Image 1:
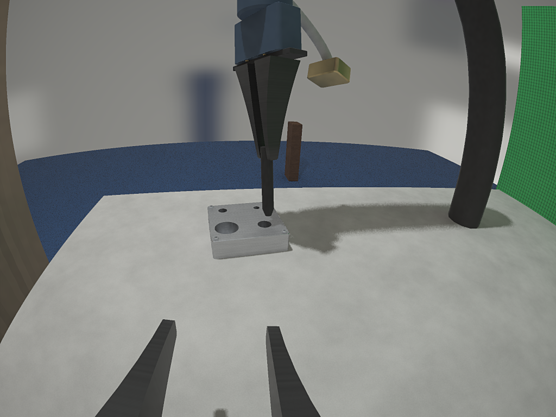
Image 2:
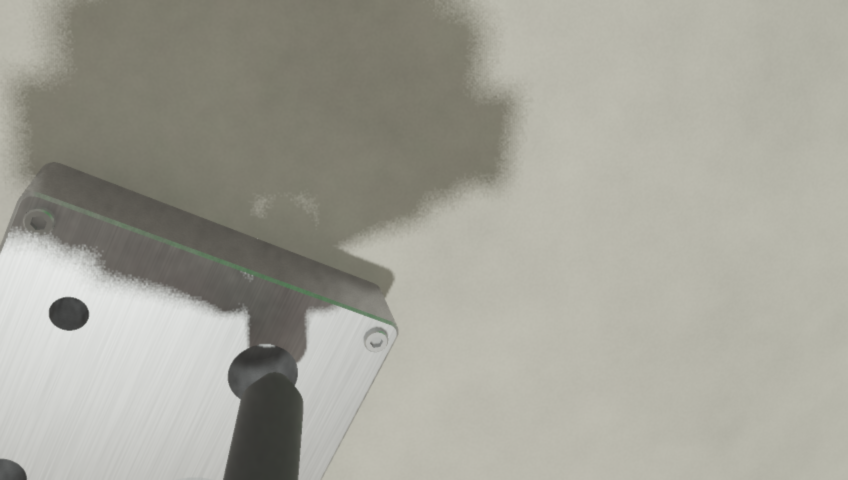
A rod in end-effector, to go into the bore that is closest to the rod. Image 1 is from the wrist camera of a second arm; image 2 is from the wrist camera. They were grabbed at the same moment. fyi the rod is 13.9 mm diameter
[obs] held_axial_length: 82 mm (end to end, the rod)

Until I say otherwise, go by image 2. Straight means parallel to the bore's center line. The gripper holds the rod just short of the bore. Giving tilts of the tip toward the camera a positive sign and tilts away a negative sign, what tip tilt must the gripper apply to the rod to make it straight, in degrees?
+2°

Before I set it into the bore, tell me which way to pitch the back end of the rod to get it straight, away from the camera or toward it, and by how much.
Away from the camera by 2°

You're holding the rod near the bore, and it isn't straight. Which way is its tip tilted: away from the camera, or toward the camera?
away

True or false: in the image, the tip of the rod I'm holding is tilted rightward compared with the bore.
True

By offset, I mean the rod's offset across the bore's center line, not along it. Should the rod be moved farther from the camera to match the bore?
Yes

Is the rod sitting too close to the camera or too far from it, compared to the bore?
Too close

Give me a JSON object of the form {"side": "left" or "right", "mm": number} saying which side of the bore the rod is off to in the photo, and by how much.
{"side": "right", "mm": 2.4}
